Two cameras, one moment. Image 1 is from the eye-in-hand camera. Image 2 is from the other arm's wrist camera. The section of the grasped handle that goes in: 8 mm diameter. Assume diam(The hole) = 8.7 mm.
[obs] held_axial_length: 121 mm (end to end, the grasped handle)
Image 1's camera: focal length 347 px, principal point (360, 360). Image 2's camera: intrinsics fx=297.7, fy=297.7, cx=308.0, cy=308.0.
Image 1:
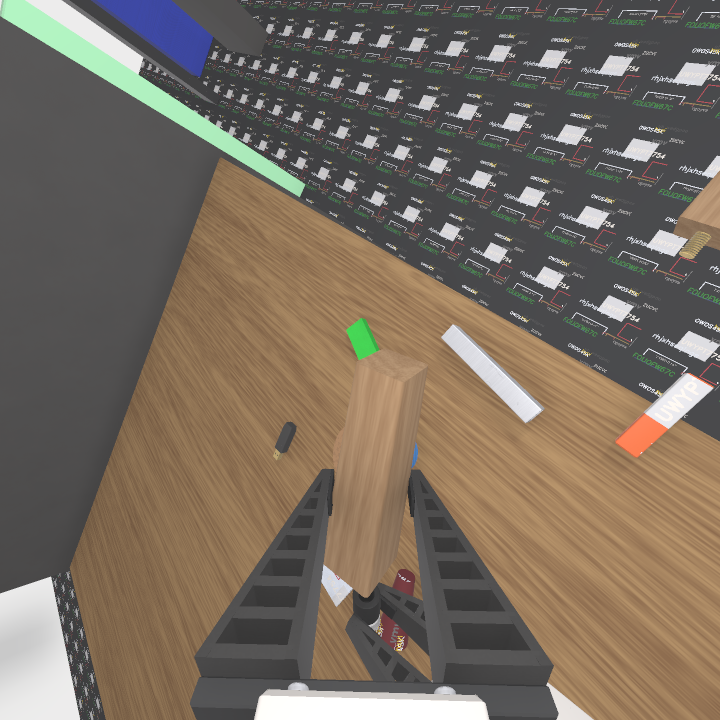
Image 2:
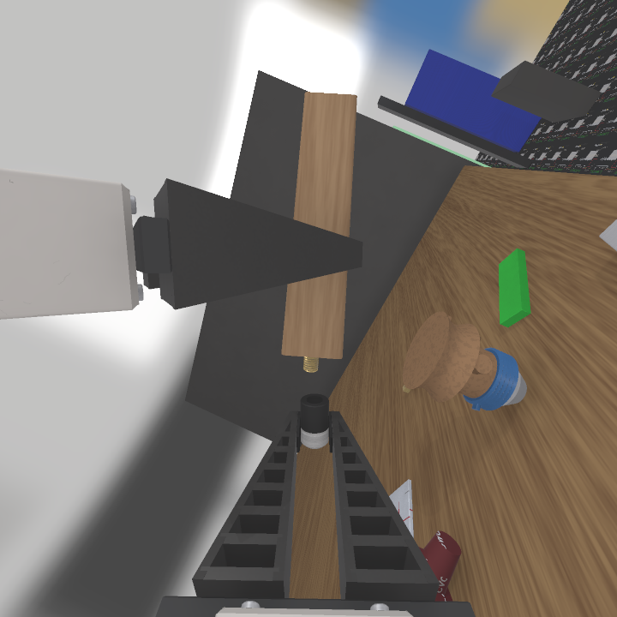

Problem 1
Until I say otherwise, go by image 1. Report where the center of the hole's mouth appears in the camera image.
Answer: (366, 593)

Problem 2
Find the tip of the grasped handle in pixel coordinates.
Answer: (356, 574)

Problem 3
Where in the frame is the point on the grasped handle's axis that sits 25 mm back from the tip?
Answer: (362, 541)

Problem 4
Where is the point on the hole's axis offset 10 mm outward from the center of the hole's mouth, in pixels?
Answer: (366, 581)

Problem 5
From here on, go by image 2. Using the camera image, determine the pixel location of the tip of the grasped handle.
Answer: (310, 369)

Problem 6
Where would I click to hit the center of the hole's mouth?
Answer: (314, 399)

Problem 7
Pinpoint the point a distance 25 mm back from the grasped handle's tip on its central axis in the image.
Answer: (313, 323)

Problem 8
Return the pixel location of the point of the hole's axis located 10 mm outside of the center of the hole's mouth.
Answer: (314, 381)

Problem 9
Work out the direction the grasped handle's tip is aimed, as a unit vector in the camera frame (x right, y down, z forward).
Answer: [-0.06, 0.96, 0.26]

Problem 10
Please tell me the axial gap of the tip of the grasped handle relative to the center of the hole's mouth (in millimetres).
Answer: 14.6

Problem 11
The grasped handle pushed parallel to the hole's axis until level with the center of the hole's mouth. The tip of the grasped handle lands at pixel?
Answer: (310, 395)

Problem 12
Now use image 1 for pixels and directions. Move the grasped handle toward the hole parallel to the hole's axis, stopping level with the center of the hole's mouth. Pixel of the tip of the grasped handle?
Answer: (356, 591)

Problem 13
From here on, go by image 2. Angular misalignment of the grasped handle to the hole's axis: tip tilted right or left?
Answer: Left

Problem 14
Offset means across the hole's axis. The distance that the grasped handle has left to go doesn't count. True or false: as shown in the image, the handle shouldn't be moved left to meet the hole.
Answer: True

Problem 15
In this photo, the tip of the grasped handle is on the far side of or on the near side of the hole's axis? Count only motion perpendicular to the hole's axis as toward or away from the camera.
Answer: Far side

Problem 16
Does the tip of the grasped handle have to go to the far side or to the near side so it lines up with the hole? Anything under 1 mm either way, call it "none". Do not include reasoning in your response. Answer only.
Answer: Near side

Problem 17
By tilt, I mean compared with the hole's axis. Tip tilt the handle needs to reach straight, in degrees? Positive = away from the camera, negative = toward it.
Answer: -6°

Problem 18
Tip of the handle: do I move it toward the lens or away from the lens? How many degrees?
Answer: Toward the lens, 6°
